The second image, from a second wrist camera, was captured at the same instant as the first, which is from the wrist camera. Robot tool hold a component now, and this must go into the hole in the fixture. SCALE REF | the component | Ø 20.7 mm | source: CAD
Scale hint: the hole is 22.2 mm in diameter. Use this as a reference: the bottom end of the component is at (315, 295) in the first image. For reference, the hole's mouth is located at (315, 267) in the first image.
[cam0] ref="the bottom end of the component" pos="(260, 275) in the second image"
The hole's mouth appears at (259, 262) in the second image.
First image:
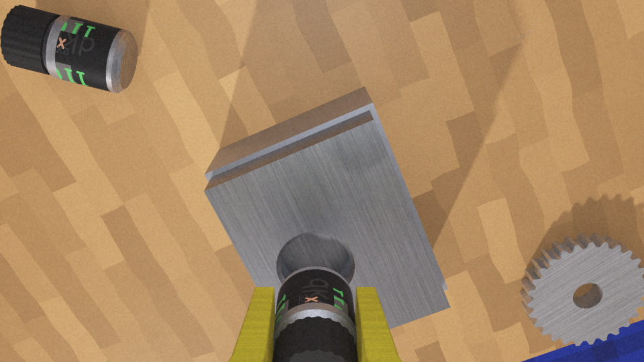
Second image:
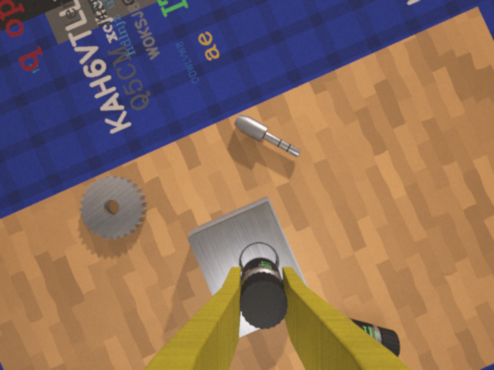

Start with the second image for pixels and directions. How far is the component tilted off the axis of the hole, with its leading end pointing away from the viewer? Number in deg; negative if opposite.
0
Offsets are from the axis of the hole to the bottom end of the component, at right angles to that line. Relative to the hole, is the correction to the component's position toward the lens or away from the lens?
Toward the lens
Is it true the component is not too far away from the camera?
No
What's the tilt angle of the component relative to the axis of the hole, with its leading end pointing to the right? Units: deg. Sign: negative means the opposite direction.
0
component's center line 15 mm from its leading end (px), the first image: (315, 327)
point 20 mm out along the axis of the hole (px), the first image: (315, 303)
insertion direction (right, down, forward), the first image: [0.00, -0.35, 0.94]
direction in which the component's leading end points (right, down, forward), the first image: [0.00, -0.35, 0.94]
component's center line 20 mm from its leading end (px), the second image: (262, 289)
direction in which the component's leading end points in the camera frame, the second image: [0.00, 0.02, 1.00]
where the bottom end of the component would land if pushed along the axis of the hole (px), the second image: (259, 265)
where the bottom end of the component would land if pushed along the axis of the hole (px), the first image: (315, 262)
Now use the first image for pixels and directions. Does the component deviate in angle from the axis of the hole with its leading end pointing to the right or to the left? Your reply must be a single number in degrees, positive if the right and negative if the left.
0
